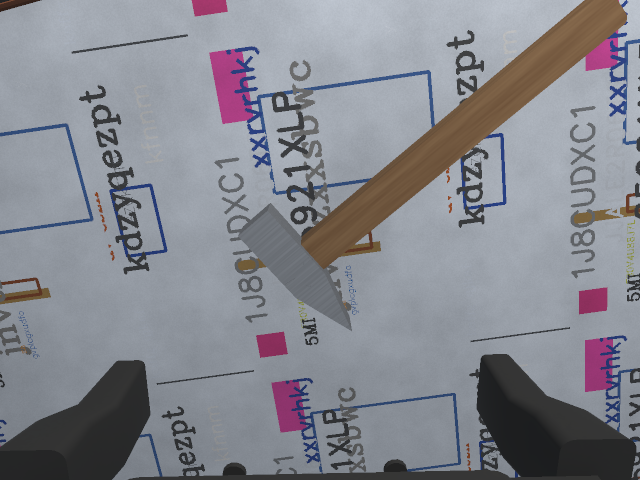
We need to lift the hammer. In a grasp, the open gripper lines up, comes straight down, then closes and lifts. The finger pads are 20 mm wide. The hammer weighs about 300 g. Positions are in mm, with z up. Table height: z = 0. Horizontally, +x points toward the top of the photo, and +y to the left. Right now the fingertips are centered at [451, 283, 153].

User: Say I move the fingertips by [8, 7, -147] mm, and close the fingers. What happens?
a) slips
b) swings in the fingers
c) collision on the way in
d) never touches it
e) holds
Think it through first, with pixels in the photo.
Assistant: Open fingertips: [211, 239] and [388, 236]
Their height above the table: 7 mm
Way in: clear.
The fingers overlap it by 15 mm from their tips.
Width at the pads: 73 mm
Once gripped, the pads press on it about 15° from head-on.
Weight: about 300 g
Center of mass: [315, 246], 9 mm horizontally from the middle of where it's gripped
The pads can hold that.
Answer: e

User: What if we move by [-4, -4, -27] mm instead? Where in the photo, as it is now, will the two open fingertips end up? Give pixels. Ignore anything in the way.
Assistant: [183, 358] and [466, 354]

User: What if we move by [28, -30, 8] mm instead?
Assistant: [239, 315] and [602, 309]

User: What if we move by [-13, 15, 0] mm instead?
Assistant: [105, 426] and [429, 420]

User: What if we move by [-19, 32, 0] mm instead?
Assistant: [52, 443] and [374, 437]

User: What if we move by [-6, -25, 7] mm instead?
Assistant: [225, 418] and [565, 412]

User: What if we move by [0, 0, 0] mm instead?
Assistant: [149, 389] and [479, 383]
